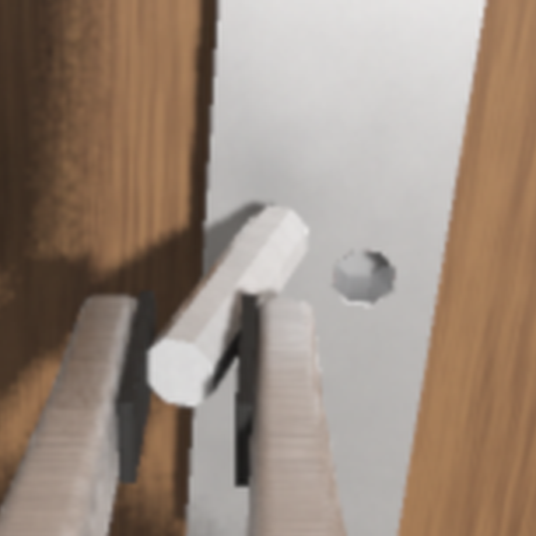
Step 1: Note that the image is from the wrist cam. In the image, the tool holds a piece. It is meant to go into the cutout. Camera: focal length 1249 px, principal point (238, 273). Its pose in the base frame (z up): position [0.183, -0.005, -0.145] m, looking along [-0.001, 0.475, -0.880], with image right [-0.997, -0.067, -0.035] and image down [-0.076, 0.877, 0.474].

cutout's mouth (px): (364, 278)
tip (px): (278, 234)
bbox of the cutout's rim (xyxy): [333, 251, 394, 304]
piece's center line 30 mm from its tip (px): (185, 364)
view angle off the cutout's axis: 29°
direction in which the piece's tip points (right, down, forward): [0.32, -0.43, 0.84]
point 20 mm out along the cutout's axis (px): (373, 365)
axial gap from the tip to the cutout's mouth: 7.4 mm
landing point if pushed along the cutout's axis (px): (278, 207)
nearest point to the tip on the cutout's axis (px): (367, 308)
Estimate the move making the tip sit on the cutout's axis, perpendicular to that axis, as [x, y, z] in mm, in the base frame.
[-11.3, 8.8, 0.0]
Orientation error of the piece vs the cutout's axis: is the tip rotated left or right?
right
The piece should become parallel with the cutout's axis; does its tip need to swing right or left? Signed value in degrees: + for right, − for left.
-16
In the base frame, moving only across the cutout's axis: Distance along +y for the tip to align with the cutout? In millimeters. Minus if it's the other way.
8.8
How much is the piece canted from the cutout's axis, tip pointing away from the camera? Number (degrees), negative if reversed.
2
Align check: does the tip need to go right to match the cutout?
yes
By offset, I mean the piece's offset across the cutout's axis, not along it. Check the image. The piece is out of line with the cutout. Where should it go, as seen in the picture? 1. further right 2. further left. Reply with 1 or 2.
1
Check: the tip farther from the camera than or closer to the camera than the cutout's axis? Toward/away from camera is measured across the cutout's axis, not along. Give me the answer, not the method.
closer
